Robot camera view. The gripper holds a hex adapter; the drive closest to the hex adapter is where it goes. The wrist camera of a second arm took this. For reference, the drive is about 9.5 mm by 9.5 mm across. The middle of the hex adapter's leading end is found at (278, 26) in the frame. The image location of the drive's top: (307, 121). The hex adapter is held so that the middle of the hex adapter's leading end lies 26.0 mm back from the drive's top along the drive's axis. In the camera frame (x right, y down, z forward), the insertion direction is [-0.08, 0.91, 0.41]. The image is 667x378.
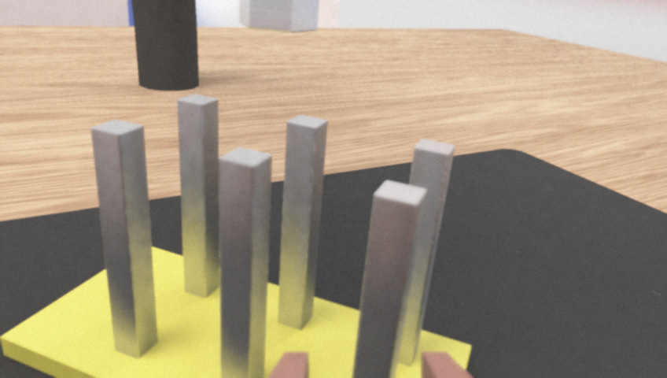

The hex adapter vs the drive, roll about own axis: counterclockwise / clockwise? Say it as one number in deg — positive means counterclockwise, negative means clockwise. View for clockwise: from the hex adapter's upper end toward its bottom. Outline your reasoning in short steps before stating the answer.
Across its bottom, its midline runs from (241, 22) to (315, 30)
Matched to the drive, that would run from (245, 22) to (312, 31)
So it's rolled about 15° counterclockwise
Final answer: +15
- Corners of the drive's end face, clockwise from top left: (285, 122), (299, 114), (328, 120), (315, 128)
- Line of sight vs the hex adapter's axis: 83 degrees
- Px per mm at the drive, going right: 3.4
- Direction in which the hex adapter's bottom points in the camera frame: [-0.08, 0.91, 0.41]
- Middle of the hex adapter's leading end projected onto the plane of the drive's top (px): (274, 119)
